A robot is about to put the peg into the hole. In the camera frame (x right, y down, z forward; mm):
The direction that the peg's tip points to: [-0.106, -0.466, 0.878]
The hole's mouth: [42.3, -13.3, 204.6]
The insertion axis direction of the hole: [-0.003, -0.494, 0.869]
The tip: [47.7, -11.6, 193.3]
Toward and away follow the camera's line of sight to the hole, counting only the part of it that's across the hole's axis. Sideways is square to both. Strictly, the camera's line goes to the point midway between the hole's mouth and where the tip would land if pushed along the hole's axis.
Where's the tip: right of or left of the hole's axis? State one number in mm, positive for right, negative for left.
6.6

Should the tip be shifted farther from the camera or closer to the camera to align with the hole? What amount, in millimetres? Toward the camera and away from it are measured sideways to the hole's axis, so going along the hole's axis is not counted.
Farther, 1.1 mm

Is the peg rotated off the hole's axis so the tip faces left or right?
Left
